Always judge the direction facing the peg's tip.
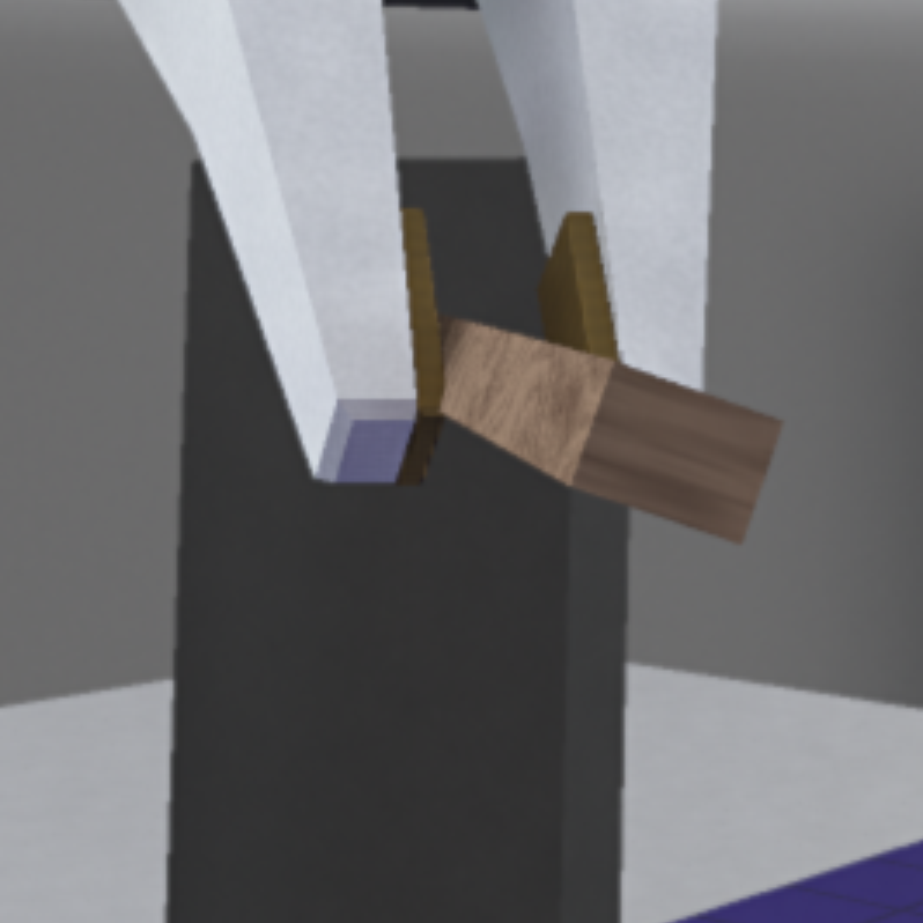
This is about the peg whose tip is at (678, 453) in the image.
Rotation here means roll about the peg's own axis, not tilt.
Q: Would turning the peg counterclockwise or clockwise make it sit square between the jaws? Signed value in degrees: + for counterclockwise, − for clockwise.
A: 19
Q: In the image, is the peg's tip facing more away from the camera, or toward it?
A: toward
